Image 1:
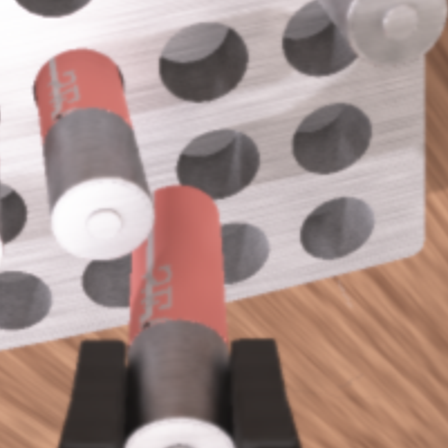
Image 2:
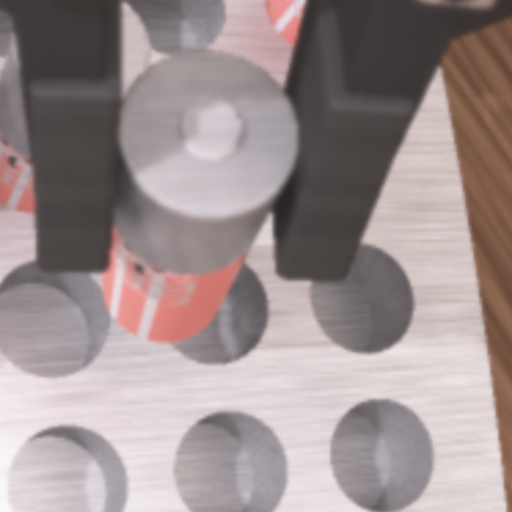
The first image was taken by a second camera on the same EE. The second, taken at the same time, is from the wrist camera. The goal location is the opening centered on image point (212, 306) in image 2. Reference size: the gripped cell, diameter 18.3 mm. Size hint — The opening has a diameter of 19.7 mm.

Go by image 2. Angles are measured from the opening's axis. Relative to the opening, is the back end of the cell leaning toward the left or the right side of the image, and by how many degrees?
Toward the left side, 9.8 degrees
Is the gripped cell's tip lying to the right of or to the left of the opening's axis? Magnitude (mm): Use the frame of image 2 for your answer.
12.7 mm left
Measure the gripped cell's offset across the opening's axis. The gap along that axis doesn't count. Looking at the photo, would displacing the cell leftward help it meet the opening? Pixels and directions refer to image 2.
No
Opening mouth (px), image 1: (218, 165)
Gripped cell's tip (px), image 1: (177, 218)
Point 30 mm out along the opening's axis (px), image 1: (249, 246)
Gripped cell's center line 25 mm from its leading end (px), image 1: (177, 296)
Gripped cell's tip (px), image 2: (163, 283)
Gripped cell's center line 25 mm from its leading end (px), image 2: (176, 238)
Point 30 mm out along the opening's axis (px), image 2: (271, 265)
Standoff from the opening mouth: 16.9 mm
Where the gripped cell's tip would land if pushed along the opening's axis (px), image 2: (138, 306)
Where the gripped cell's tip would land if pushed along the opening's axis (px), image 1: (164, 174)
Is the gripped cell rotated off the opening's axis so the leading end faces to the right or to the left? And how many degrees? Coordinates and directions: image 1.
9.3 deg right
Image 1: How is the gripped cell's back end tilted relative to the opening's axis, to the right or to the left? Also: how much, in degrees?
9.3 deg left
